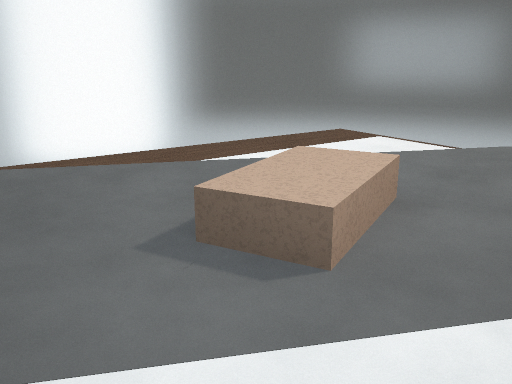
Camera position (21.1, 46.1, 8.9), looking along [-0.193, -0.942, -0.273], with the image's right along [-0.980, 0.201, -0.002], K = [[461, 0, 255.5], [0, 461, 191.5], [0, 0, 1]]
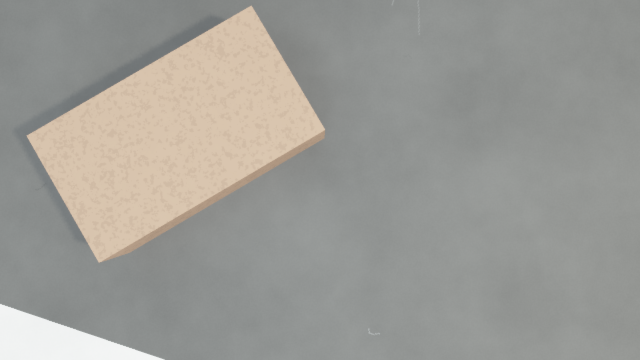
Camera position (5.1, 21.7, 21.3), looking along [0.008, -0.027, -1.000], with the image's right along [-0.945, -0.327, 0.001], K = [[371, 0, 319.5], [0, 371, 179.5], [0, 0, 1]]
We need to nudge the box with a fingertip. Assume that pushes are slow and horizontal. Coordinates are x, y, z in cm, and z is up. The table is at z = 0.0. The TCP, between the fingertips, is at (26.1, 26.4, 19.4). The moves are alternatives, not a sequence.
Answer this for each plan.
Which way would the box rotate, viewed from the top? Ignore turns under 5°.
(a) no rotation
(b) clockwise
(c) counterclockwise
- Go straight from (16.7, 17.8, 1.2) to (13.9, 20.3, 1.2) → a
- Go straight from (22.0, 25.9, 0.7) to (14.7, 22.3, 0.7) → a
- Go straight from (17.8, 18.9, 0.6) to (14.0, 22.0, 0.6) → c
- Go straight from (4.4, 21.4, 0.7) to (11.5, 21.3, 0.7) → c
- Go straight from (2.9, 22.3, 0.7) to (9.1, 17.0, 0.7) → c
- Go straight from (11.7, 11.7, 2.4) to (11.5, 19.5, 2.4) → b
